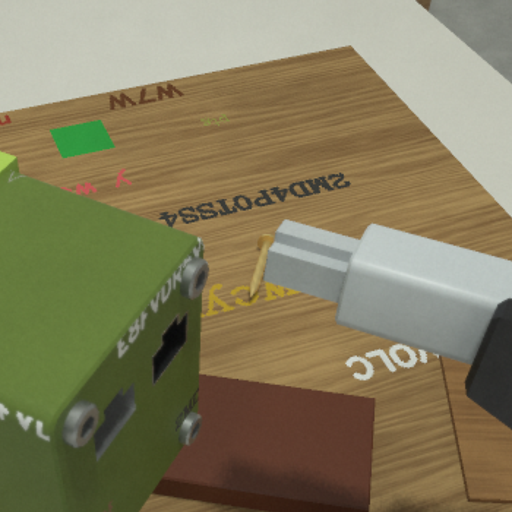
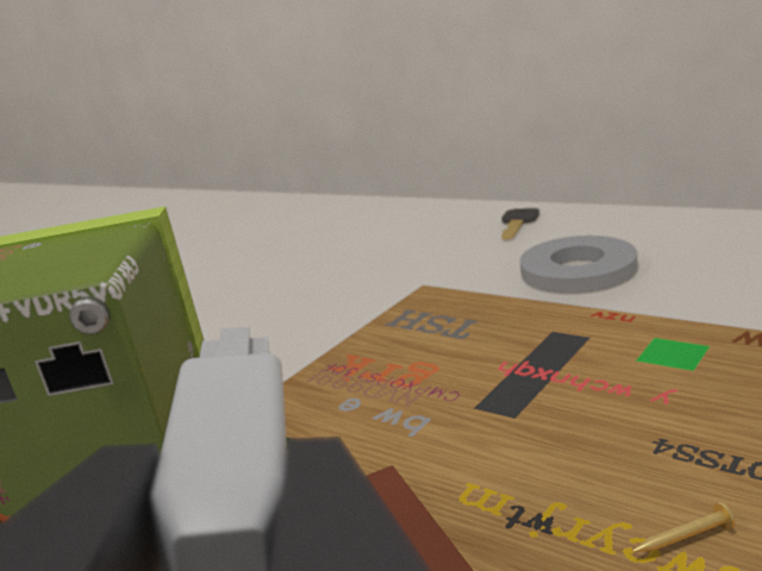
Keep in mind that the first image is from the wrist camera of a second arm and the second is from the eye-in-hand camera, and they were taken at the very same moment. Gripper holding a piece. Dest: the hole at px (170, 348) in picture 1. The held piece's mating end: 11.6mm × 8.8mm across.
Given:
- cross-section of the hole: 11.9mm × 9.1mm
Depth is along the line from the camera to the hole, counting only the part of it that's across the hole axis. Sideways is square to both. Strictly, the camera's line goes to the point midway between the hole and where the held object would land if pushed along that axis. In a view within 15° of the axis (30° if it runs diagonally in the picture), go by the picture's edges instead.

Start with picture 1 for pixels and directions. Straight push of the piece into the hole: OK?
Not yet. Tilt the piece's rear end 3° down in the image and 3° towards the camera, pivoting on its tip. Turn it 9° counterclockwise, as seen from its rear end. Move the piece 23 mm down in the image and 22 mm towards the camera. Then slide it straight in.
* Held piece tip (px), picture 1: (275, 250)
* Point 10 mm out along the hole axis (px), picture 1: (222, 369)
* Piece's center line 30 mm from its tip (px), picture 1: (431, 295)
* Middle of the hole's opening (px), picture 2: (74, 372)
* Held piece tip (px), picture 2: (237, 354)
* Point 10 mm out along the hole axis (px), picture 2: (56, 399)
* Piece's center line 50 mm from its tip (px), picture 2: (223, 536)
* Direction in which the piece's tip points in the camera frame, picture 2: [-0.14, -0.35, 0.93]
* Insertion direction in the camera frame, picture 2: [-0.07, -0.37, 0.93]
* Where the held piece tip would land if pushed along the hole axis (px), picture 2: (240, 342)
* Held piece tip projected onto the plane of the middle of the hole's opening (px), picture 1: (250, 242)
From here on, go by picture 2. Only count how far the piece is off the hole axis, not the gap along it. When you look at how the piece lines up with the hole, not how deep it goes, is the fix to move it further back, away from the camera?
Yes
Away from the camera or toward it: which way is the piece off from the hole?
toward
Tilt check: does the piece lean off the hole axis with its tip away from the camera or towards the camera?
Away
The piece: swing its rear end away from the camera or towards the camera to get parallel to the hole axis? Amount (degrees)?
Away, 3°
